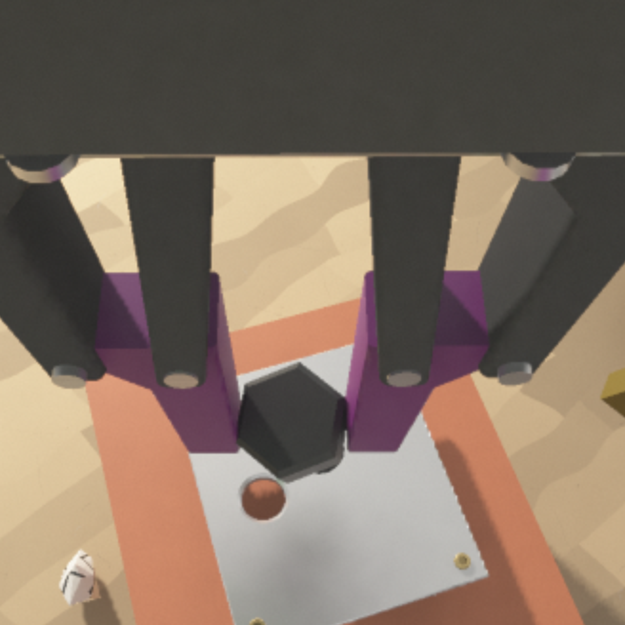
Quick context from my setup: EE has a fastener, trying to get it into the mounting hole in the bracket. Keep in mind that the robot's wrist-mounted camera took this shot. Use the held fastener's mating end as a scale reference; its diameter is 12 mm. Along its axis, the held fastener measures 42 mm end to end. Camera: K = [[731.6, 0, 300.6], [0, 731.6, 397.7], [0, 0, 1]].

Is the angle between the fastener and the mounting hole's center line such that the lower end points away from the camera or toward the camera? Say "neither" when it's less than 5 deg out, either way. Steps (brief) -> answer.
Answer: Lower end at (320, 449)
30 mm back along its center line: (298, 429)
If it were straight, that would be at (325, 395)
The difference has a component of 30.6 px toward the camera
At about 4.75 px/mm, that's 30.6 / 4.75 = 6.4 mm
Its back end leans asin(6.4 / 30) = 12° that way, so its lower end points away from the camera
Final answer: Away

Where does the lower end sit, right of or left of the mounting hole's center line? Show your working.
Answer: Lower end at (320, 449), mounting hole at (263, 497)
Gap along the axis ≈ 33.6 mm
Pushed straight in, it lands at (315, 492)
Its miss has a component of 52.6 px right
Scale that way ≈ 3.66 px/mm
Offset = 52.6 / 3.66 = 14.4 mm
Final answer: Right

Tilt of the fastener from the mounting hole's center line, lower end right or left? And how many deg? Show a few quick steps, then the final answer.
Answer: Lower end at (320, 449)
30 mm back along its center line: (298, 429)
If it were straight, that would be at (325, 395)
The difference has a component of 27.1 px left
At about 5.16 px/mm, that's 27.1 / 5.16 = 5.3 mm
Its back end leans asin(5.3 / 30) = 10° that way, so its lower end points right
Final answer: Right, 10 deg

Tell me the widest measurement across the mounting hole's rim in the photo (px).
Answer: 45 px

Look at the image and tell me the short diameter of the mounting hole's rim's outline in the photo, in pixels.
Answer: 43 px

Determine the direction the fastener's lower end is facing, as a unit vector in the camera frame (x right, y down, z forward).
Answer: [0.16, 0.20, 0.97]
